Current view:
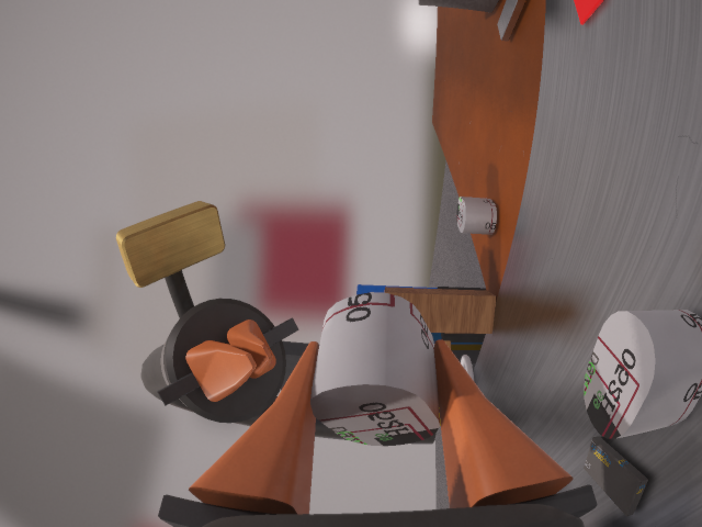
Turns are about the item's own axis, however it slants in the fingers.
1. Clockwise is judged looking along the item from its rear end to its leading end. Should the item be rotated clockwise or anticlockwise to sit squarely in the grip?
clockwise
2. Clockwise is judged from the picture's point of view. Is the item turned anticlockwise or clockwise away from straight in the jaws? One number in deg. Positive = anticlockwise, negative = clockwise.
26
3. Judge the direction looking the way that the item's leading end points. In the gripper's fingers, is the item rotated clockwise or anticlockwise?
anticlockwise
